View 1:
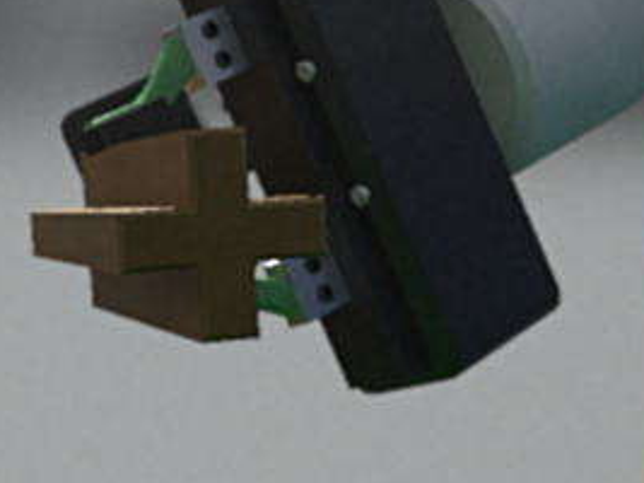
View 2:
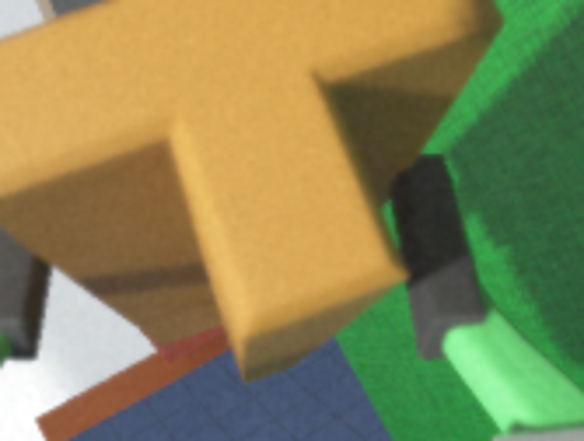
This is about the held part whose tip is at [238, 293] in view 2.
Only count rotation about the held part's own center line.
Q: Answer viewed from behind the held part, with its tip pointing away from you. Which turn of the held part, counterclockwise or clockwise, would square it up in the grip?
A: Clockwise

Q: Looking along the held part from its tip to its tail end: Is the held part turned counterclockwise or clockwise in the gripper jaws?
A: Clockwise

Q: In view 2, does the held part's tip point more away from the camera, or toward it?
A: Away
